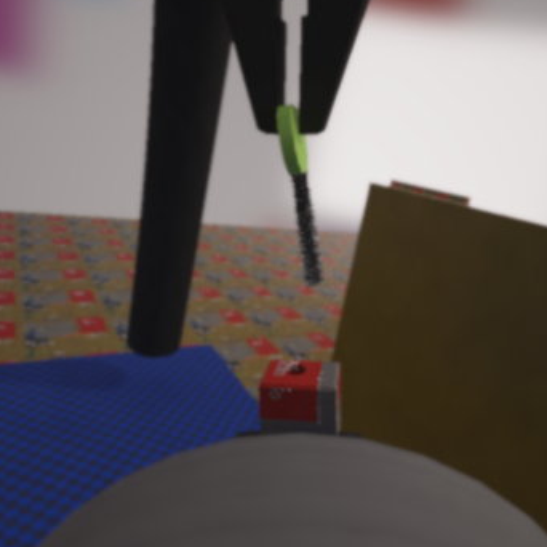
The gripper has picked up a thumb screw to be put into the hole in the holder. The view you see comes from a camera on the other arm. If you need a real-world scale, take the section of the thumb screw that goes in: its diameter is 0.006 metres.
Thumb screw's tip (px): x=315, y=283
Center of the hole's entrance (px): x=296, y=369
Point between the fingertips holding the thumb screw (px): x=291, y=134
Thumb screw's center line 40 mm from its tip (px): x=293, y=138
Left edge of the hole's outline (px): x=284, y=369
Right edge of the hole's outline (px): x=307, y=369
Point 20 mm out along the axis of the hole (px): x=294, y=306
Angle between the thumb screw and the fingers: 11°
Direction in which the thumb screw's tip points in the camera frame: [0.15, 0.98, 0.14]
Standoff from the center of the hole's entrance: 28.3 mm
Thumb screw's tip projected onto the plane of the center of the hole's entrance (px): x=315, y=377
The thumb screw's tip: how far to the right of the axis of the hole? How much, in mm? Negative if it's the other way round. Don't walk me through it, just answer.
5.9
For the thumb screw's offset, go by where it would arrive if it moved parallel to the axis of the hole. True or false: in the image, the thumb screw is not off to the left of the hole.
True
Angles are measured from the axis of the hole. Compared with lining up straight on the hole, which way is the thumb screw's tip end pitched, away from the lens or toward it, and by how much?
Toward the lens, 2°
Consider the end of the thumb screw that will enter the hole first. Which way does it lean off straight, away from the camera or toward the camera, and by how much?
Toward the camera, 2°
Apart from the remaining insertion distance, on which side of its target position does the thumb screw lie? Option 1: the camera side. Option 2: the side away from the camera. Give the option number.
1
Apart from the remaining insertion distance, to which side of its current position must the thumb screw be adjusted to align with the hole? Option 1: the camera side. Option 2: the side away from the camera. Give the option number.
2
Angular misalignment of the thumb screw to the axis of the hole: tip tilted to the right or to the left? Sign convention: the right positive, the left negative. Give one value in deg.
8
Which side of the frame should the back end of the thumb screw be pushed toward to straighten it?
Right
